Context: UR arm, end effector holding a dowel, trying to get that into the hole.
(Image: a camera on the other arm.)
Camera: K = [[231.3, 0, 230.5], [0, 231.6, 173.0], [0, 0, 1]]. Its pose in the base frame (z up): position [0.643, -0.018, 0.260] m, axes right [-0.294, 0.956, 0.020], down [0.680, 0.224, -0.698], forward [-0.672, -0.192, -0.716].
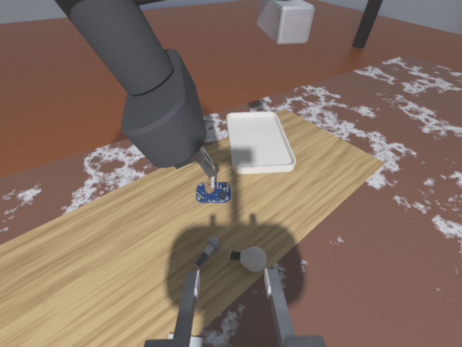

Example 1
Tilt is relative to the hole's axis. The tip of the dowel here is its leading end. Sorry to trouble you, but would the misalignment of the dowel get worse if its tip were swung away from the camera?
Yes
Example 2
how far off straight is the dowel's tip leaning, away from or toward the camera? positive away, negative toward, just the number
+9°
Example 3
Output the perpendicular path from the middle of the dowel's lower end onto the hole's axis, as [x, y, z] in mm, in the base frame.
[-7.4, -8.0, 0.0]
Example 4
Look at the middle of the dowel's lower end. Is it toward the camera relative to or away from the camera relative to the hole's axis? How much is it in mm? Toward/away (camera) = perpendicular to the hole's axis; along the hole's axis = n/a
toward, 9.9 mm
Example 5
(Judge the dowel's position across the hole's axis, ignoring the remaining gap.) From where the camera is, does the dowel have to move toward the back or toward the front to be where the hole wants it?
back
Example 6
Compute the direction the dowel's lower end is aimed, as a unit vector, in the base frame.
[-0.14, -0.09, -0.99]
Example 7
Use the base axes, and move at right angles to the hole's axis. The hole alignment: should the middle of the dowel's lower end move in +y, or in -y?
-y
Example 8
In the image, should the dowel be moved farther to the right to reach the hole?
No
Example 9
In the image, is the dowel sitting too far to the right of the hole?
Yes
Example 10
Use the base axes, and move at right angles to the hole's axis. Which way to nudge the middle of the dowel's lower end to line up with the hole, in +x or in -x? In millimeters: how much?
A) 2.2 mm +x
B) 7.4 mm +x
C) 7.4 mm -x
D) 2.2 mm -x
C
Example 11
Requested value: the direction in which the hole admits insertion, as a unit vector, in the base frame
[0.00, 0.00, -1.00]
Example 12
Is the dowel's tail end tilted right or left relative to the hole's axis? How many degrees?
right, 1 degree
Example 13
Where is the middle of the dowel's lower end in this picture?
(212, 186)
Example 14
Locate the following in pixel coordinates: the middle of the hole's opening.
(209, 183)
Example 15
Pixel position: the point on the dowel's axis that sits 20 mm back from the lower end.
(212, 178)
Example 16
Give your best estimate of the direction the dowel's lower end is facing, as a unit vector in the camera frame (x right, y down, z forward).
[-0.06, 0.57, 0.82]
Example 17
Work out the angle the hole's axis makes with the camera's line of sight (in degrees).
42 degrees
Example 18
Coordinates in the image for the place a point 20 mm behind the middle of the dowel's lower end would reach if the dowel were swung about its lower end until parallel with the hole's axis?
(212, 176)
